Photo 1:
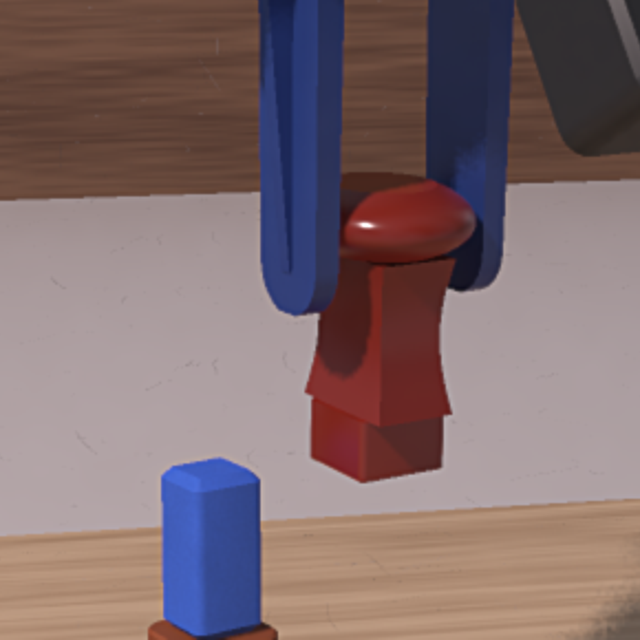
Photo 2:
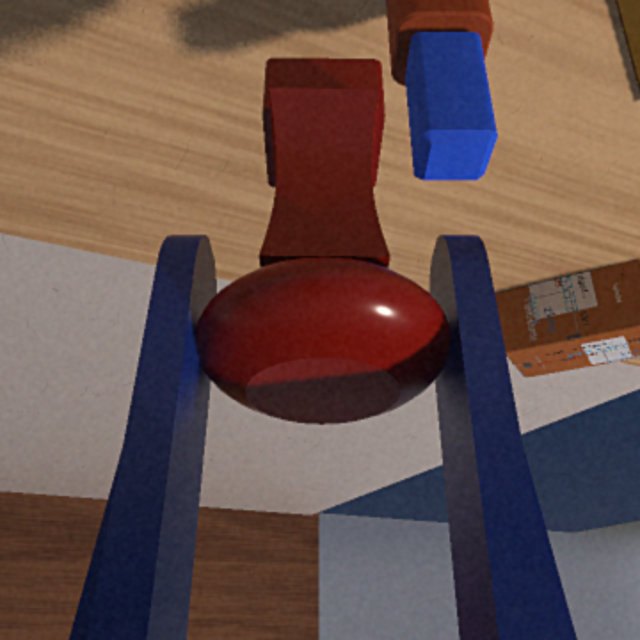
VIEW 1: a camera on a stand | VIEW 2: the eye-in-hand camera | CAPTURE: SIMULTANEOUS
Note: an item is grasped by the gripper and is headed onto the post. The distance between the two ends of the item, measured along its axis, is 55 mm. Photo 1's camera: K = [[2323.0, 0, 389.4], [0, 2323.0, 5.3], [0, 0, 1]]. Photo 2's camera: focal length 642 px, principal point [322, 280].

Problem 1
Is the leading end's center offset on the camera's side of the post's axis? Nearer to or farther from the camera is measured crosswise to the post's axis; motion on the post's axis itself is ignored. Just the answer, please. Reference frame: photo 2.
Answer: yes
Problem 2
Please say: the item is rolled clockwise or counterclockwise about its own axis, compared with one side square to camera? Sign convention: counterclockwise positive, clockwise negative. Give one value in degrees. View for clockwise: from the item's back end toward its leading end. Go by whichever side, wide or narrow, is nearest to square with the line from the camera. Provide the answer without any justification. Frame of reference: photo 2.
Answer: -1
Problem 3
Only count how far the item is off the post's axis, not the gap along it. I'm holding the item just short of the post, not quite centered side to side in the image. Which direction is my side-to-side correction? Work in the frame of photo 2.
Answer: Rightward.
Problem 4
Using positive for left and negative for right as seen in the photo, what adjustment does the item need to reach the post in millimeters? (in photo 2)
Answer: -23.7 mm
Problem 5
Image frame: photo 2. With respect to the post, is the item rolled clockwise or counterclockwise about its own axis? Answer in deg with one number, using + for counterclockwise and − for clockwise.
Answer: -1
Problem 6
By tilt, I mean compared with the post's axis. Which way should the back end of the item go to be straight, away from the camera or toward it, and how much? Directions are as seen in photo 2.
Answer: Away from the camera, 2 degrees.
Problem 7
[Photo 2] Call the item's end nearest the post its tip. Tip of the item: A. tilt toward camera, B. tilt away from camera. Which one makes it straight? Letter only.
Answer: A
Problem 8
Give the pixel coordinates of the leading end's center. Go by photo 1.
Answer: [376, 463]
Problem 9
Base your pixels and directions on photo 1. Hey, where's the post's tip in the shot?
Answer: [210, 467]
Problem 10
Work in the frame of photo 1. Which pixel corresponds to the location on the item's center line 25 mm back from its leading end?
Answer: [378, 335]
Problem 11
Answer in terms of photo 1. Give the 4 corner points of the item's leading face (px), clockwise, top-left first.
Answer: [307, 457], [389, 442], [445, 468], [361, 484]
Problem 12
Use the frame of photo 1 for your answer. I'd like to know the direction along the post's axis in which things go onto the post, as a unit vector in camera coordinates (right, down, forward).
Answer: [0.01, 1.00, 0.07]
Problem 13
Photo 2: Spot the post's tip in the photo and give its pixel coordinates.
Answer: [454, 163]
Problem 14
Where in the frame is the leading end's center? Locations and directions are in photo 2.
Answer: [322, 101]
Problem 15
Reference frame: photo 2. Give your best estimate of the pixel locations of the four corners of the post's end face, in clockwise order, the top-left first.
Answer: [431, 145], [488, 145], [476, 180], [423, 180]
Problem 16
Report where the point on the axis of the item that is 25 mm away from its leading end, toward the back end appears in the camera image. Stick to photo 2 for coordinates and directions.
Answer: [322, 214]
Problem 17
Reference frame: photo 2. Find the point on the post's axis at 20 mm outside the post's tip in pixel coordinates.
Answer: [465, 248]
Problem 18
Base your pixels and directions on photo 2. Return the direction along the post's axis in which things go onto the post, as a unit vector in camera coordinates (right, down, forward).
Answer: [0.00, -0.87, 0.49]
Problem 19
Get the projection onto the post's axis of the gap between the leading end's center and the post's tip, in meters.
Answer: 0.0006
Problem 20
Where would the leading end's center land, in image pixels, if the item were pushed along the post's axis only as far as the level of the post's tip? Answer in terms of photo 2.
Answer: [322, 99]
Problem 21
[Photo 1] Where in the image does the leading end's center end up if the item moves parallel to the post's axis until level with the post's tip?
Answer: [376, 465]
